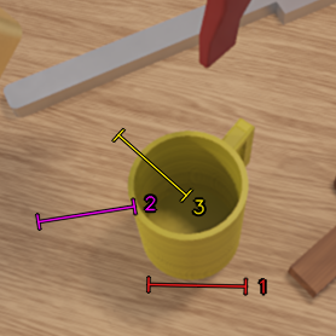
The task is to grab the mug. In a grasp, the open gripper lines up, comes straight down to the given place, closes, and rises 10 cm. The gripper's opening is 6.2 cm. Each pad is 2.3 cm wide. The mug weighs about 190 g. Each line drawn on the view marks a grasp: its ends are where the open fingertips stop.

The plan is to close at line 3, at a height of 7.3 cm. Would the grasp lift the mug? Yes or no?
Yes
